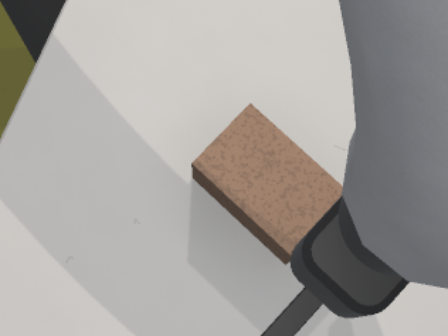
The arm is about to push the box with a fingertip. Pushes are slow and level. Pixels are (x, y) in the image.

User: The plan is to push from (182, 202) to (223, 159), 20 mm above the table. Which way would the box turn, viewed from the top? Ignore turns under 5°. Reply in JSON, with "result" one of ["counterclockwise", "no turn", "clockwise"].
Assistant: {"result": "clockwise"}
